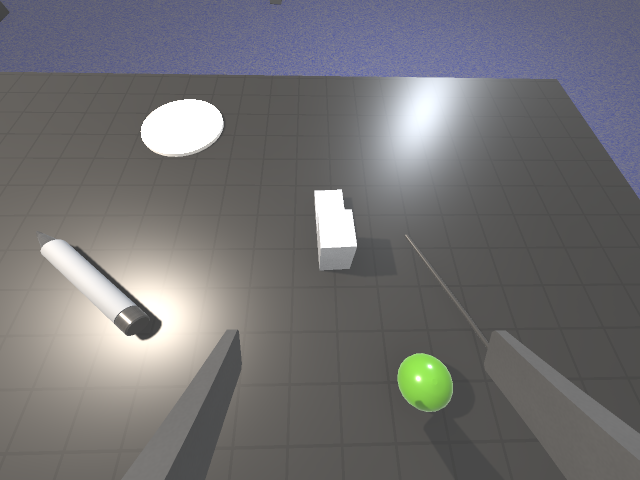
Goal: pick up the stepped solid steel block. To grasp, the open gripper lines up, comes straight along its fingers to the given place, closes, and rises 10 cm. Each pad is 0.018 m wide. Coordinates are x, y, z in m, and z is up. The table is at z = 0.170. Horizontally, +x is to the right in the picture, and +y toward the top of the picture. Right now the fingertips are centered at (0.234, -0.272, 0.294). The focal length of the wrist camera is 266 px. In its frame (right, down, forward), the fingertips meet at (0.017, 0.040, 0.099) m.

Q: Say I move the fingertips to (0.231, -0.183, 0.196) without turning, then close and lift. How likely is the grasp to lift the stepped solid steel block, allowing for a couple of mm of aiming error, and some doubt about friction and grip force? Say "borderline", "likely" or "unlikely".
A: likely

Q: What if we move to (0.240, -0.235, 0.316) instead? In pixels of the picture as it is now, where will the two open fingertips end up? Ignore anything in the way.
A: (254, 230) and (507, 233)

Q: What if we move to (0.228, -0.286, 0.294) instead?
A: (217, 389) and (481, 389)

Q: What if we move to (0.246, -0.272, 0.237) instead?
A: (287, 357) and (449, 357)

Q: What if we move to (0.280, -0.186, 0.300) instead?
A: (353, 160) and (534, 163)

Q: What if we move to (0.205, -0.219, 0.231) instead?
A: (229, 270) and (367, 271)

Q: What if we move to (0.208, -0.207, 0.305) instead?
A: (196, 186) and (402, 189)

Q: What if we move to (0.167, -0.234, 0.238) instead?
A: (160, 288) and (310, 289)

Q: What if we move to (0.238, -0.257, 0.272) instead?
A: (264, 317) and (458, 317)
